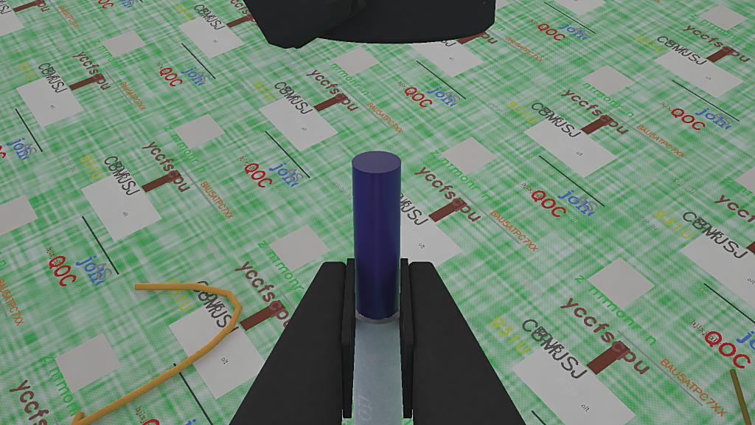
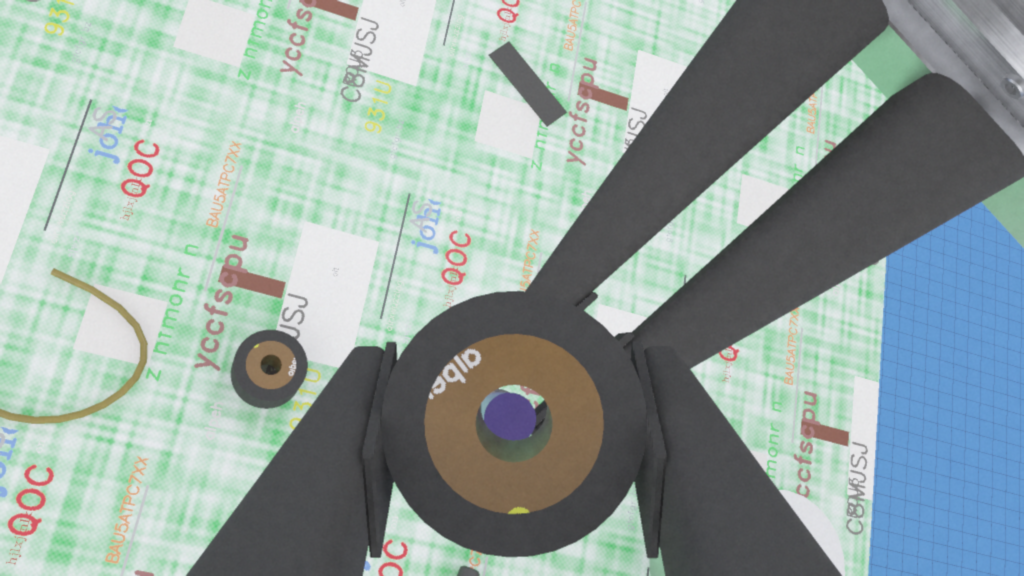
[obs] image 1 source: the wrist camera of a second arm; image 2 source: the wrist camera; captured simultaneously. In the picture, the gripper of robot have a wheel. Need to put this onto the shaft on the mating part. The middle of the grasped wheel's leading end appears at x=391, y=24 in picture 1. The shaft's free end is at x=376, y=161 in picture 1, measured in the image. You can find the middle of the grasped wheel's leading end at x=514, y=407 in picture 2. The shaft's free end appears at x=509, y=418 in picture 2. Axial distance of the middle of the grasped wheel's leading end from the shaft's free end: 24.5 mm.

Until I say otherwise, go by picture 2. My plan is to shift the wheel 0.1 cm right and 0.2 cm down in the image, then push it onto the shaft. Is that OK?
Not yet. Swing the wheel's tail end 4.9° right and 4.5° up in the image, pivoting on its leading end. Then make that move, and push it straight on.
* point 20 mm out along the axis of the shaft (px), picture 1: x=375, y=51
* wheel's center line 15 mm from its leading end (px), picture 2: x=514, y=418
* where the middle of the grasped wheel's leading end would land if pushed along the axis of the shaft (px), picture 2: x=501, y=405
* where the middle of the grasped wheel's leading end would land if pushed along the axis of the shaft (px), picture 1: x=391, y=162
